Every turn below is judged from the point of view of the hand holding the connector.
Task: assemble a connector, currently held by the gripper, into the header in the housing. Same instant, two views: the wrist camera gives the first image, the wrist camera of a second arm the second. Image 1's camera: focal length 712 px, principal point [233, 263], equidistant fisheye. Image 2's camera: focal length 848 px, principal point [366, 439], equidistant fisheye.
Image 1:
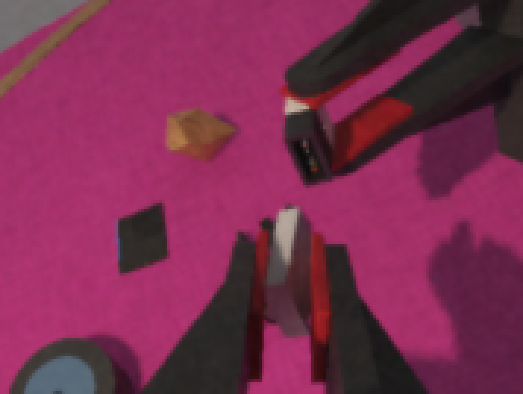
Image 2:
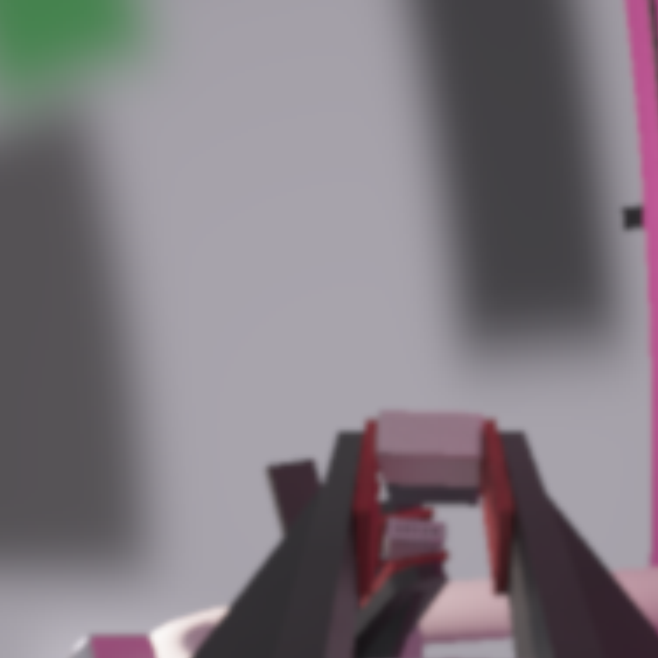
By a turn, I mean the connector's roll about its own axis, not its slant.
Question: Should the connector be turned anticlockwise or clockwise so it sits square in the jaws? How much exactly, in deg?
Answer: 21° clockwise

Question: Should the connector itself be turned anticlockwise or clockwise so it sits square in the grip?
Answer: Clockwise

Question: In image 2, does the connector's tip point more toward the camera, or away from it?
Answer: Toward
